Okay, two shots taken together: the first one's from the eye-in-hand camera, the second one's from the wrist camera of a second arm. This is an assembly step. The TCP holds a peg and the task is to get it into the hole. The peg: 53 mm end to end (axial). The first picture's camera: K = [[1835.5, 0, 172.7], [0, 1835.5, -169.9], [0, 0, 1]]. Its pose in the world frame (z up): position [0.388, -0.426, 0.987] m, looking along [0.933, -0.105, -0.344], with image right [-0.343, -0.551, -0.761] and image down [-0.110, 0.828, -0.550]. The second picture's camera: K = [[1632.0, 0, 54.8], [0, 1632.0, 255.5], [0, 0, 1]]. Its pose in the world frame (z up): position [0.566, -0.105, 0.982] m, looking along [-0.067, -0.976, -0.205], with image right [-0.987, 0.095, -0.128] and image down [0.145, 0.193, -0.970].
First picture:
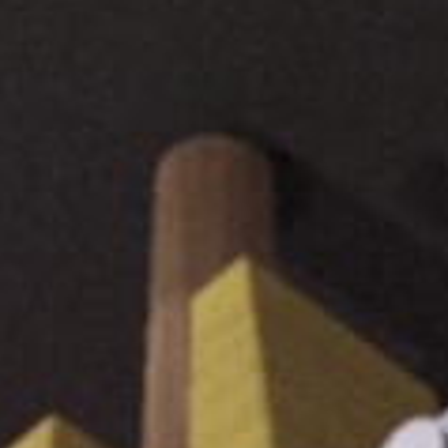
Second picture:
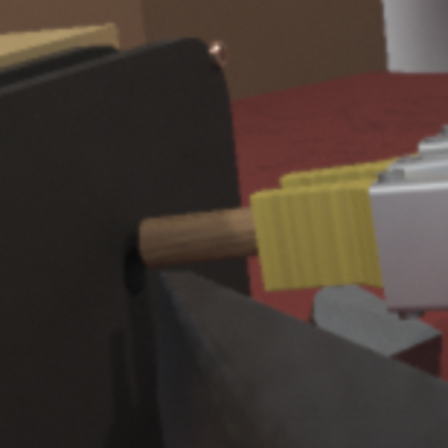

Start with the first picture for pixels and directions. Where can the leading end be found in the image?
(214, 181)
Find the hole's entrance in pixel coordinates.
(258, 189)
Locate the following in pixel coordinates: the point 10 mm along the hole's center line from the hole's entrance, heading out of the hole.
(258, 279)
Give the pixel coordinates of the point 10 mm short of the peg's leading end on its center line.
(214, 263)
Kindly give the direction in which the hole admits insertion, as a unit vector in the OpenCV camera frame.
[0.04, -0.57, 0.82]
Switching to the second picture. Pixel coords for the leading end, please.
(148, 243)
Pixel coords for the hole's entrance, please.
(134, 271)
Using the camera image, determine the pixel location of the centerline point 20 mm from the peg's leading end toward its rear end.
(244, 232)
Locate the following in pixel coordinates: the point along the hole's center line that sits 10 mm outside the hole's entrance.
(179, 271)
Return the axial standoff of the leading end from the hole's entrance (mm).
3.4 mm
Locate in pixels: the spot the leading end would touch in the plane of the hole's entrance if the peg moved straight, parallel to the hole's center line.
(133, 243)
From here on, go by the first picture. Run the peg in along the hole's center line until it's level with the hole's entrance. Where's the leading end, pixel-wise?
(215, 151)
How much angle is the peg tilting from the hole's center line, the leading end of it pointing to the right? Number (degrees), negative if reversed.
-1
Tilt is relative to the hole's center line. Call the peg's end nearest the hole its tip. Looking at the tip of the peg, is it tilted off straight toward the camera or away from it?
Away
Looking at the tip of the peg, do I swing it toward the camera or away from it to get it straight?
Toward
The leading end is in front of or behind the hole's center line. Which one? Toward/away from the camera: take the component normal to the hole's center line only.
In front
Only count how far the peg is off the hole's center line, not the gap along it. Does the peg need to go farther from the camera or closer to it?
Farther from the camera, by 4.4 mm.
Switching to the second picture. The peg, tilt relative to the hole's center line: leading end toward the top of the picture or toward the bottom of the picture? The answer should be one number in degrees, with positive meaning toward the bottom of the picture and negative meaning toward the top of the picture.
5
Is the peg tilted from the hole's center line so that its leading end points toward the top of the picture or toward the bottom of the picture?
Down
